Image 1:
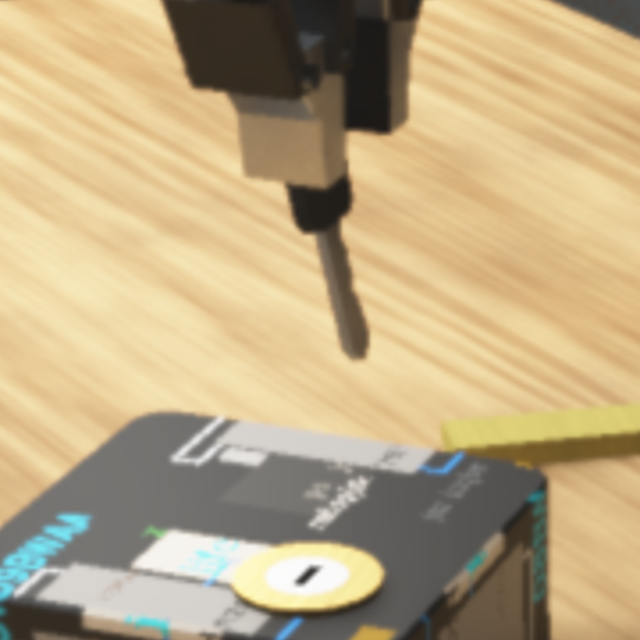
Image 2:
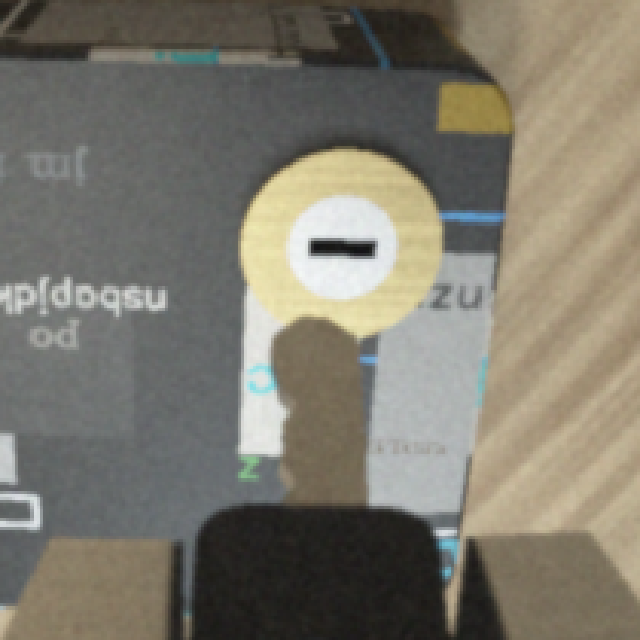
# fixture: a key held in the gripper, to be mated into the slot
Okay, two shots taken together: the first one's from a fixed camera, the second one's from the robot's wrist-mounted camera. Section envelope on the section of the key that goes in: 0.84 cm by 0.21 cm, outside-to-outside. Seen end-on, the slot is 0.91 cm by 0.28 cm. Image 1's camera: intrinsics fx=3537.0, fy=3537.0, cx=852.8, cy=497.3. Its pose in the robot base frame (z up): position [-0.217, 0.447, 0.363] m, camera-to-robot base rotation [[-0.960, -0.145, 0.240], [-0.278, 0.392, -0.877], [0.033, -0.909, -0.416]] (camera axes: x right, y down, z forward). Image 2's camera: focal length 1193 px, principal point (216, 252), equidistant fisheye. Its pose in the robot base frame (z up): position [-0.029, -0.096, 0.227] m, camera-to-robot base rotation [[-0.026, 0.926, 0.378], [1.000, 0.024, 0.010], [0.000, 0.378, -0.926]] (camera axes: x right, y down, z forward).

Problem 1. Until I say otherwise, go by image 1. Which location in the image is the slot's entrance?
(307, 575)
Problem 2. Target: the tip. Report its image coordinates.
(360, 359)
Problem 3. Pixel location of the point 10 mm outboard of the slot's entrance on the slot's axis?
(305, 525)
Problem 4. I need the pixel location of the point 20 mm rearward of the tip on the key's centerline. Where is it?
(334, 250)
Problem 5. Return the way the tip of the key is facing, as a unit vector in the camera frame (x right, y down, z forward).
[0.18, 0.93, 0.31]
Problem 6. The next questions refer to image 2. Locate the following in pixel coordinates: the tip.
(312, 324)
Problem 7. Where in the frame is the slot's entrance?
(342, 248)
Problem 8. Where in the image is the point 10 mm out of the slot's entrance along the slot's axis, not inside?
(350, 278)
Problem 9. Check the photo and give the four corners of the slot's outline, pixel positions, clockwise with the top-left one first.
(308, 237), (377, 239), (376, 258), (307, 257)
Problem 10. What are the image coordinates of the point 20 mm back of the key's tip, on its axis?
(316, 474)
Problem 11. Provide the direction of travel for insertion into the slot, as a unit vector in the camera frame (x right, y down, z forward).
[0.00, -0.38, 0.93]
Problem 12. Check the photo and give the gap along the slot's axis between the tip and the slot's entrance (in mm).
40.4
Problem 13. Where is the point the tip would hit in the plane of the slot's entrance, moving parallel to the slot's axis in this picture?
(289, 187)
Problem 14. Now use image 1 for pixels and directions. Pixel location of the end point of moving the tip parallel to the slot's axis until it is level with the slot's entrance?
(365, 565)
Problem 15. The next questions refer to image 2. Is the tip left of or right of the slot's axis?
Left
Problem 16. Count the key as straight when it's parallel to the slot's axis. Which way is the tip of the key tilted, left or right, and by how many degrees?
Right, 6 degrees
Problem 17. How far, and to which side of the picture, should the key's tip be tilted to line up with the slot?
6° to the left
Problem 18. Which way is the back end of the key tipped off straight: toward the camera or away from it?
The back end is tipped away from the camera.
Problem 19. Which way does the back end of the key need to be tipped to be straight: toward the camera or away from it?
The back end needs to be tipped toward the camera.
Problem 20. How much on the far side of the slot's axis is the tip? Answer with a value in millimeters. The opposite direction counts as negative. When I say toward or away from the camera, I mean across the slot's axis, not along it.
-9.8
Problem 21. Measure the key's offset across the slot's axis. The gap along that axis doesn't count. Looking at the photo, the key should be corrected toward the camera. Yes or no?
No
